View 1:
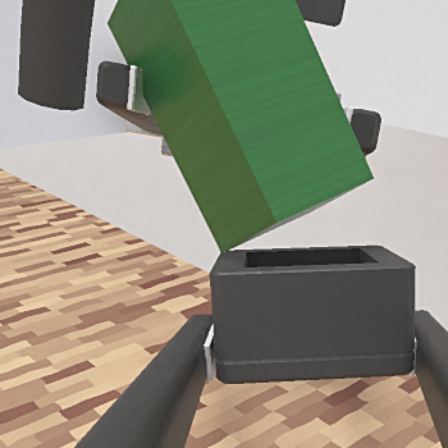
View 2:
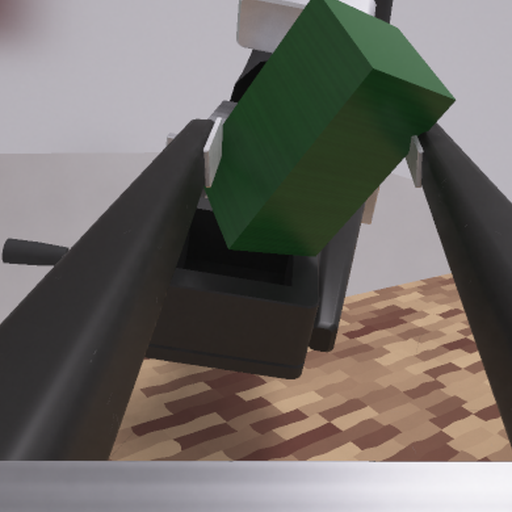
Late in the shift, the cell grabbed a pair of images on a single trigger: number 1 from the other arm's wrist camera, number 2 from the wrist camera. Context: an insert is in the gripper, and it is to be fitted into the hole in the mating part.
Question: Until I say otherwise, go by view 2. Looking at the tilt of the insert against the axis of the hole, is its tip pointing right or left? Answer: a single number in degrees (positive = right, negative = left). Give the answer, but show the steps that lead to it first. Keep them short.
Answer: Tip at [255, 211]
50 mm back along its center line: [370, 66]
If it were straight, that would be at [288, 25]
The difference has a component of 86.5 px right
At about 4.35 px/mm, that's 86.5 / 4.35 = 19.9 mm
Its rear end leans asin(19.9 / 50) = 23° that way, so its tip points left
=> -23
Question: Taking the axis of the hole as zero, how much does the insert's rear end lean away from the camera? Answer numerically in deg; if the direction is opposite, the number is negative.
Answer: -7
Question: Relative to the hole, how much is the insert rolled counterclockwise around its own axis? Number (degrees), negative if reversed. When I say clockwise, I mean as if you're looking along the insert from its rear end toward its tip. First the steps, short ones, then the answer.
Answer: Across its tip, its midline runs from [237, 172] to [274, 253]
Matched to the hole, that would run from [261, 182] to [248, 244]
So it's rolled about 32° counterclockwise
=> 32
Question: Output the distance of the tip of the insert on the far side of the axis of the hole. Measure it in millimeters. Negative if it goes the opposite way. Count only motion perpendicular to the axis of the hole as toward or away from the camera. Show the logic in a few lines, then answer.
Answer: View 2: tip at [255, 211], hole at [239, 244]
View 1: tip at [295, 217], hole at [307, 257]
Let g be the gap along the axis, d the offset away from view 2's camera, and s the offset to the right in view 2
s ≈ 2.7 mm
In view 2 it looks 9.1 mm out along the axis: 0.84 g + 0.55 d = 9.1
In view 1 it looks 9.1 mm out along the axis: 0.99 g - 0.12 d - 0.01 s = 9.1
Solving: g = 9.5 mm, d = 2.1 mm
=> 2.1
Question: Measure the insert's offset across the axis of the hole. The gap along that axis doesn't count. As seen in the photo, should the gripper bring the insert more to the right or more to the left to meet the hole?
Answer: It should bring it more to the left.
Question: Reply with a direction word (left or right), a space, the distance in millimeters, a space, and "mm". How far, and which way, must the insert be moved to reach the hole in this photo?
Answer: left 2.7 mm
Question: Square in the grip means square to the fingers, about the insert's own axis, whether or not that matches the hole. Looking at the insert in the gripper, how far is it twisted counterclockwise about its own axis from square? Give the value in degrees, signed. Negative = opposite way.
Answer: 28
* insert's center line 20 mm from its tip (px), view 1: [256, 135]
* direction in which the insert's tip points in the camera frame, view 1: [0.43, 0.89, 0.16]
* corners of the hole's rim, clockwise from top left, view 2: [193, 207], [295, 224], [291, 286], [172, 267]
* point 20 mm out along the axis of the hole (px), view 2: [250, 178]
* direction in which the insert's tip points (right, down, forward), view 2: [-0.57, 0.70, 0.44]
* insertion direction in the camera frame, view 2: [-0.19, 0.89, 0.42]
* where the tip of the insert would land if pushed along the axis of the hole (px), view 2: [249, 241]
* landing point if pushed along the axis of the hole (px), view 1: [296, 258]
